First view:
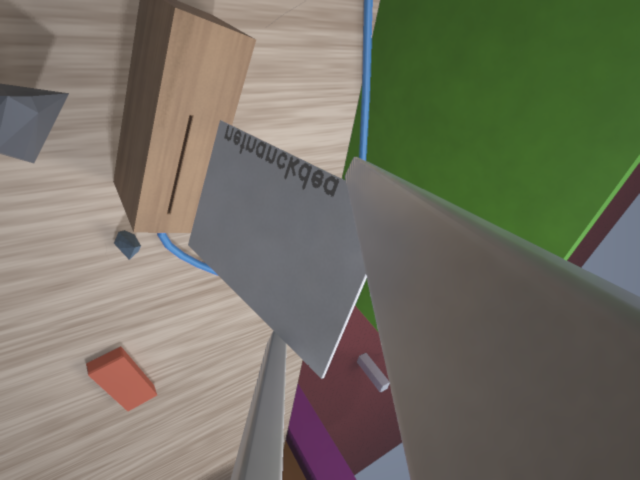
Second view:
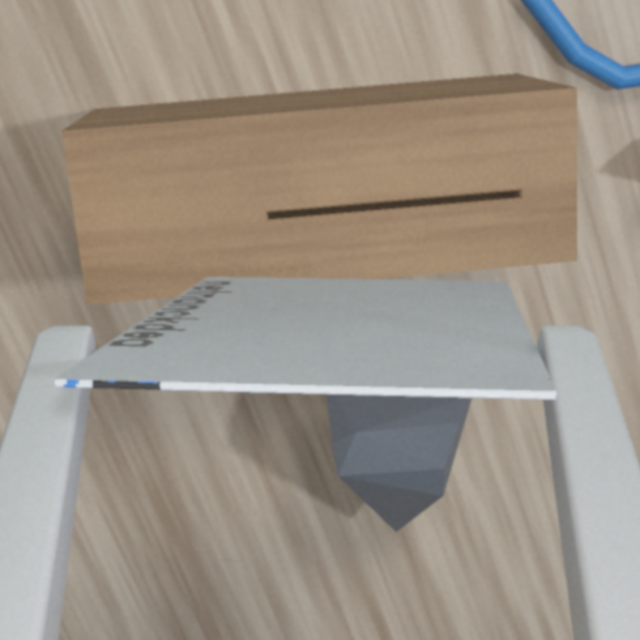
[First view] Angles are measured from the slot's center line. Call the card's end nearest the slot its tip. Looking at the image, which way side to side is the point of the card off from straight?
Left
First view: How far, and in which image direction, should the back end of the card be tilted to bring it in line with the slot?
9° to the left
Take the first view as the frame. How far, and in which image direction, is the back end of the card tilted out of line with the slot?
9° to the right
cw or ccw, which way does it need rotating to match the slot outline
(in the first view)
ccw
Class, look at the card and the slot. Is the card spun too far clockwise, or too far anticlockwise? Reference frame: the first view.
clockwise
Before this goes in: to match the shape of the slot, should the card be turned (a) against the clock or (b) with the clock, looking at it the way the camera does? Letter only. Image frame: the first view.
a
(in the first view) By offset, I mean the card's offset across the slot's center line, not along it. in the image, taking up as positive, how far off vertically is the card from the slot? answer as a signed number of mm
+14 mm
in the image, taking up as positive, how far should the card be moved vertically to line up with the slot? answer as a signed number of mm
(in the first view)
-14 mm
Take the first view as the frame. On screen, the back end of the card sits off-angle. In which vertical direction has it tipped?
Up
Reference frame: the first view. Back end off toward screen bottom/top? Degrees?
Toward screen top, 5°
